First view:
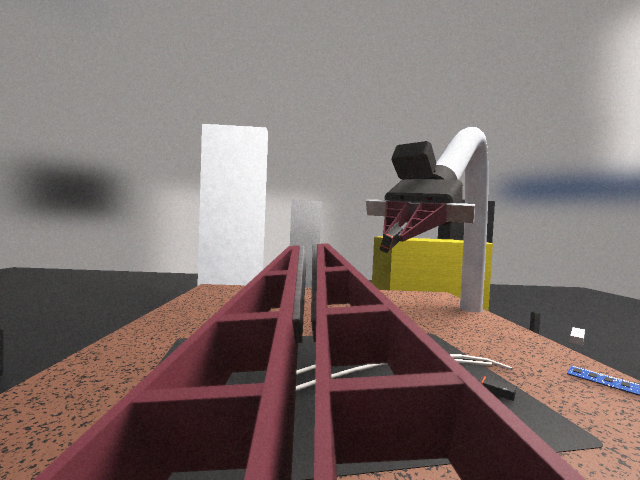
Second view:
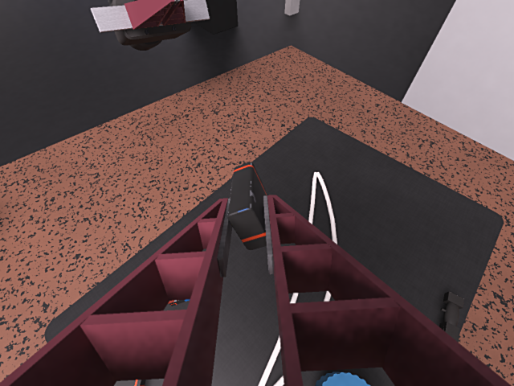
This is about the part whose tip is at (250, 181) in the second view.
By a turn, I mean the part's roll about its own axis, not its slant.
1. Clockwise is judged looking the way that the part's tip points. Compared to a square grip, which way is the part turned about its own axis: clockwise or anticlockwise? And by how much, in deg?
18 degrees anticlockwise

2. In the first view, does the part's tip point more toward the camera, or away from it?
toward

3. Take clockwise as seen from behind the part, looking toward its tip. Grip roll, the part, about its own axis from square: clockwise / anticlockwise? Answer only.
anticlockwise
